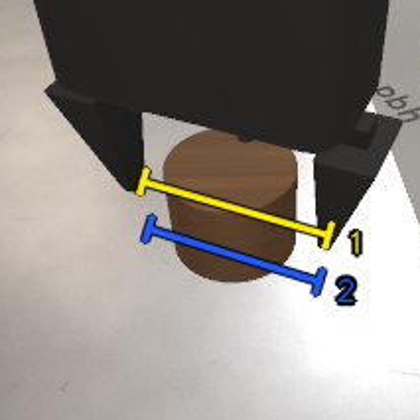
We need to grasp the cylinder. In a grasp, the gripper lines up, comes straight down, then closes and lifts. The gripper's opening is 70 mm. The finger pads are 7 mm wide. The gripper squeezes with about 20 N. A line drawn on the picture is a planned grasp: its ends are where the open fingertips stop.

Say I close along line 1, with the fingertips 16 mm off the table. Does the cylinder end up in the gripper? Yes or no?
Yes
